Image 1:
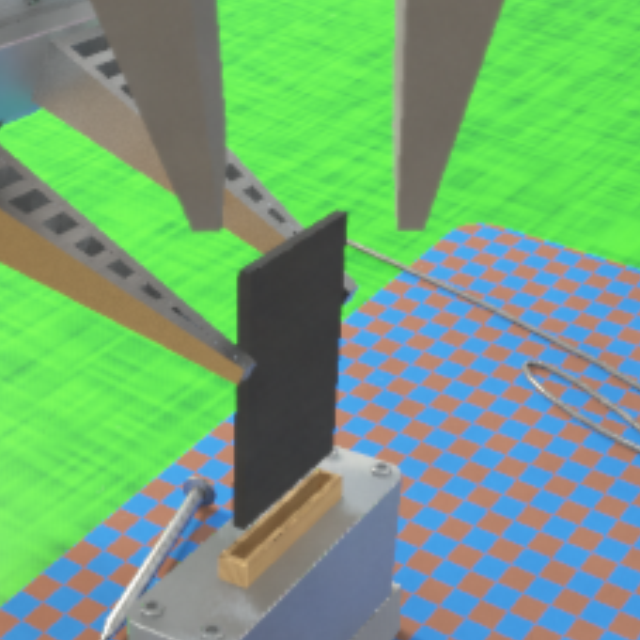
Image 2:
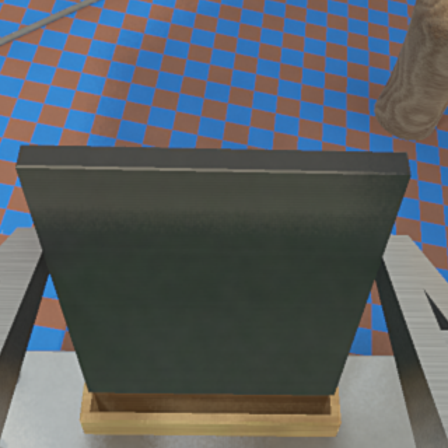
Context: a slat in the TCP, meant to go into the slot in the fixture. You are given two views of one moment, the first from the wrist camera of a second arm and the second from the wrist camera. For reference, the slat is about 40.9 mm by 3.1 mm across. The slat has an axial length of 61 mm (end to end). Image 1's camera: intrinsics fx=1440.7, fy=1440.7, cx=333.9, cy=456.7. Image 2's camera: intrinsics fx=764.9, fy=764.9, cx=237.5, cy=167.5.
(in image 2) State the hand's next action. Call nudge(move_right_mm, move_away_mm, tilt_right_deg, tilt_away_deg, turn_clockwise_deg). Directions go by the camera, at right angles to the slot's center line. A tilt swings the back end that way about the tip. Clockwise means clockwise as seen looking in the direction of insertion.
nudge(-0.1, -0.1, 0, 0, 0)
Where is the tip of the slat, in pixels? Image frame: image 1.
(285, 487)
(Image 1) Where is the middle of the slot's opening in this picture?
(283, 513)
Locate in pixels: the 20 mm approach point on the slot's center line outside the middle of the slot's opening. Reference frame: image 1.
(287, 439)
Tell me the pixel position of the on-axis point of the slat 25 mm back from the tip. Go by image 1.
(289, 392)
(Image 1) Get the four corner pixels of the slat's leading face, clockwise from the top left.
(232, 526), (322, 448), (333, 451), (244, 531)
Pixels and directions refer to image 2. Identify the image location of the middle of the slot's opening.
(211, 402)
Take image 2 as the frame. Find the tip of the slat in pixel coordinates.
(212, 385)
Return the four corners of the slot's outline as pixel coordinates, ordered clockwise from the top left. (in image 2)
(92, 389), (329, 392), (331, 415), (89, 412)
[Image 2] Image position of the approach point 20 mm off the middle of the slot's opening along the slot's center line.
(212, 354)
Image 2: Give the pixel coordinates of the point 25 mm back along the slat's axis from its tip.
(212, 317)
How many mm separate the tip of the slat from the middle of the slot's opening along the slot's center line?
7 mm
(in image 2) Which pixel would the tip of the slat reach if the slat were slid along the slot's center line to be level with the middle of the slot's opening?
(211, 401)
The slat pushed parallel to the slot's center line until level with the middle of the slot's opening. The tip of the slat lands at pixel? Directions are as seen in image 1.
(284, 513)
